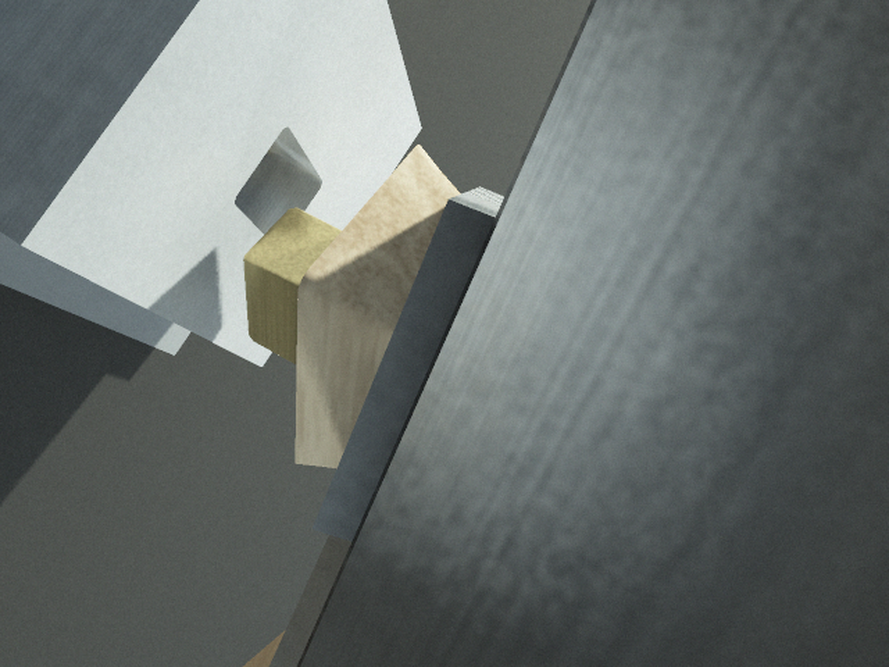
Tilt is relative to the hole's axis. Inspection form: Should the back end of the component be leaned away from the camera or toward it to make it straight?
The back end should be leaned 1.9° toward the camera.
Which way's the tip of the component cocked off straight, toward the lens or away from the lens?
Toward
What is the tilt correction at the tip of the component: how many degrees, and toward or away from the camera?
1.9° away from the camera
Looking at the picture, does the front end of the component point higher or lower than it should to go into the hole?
lower
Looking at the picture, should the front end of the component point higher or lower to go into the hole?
higher
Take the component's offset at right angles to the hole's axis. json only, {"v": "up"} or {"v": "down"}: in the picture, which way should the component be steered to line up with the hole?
{"v": "up"}
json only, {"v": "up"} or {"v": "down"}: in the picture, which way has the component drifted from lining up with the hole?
{"v": "down"}
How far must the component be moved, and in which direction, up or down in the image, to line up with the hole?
9.4 mm up
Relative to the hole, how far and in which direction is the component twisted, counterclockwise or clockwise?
It's twisted 27.8° clockwise.
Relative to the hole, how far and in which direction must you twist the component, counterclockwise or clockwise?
Twist it 27.8° counterclockwise.
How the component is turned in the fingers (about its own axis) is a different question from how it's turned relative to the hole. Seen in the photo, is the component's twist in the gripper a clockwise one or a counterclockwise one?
It's a counterclockwise twist.
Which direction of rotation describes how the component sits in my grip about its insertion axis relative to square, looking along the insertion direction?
Counterclockwise
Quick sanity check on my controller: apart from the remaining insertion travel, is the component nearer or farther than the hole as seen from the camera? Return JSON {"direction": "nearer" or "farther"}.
{"direction": "nearer"}
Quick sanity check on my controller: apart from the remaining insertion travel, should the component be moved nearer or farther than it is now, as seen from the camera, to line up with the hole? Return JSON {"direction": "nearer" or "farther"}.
{"direction": "farther"}
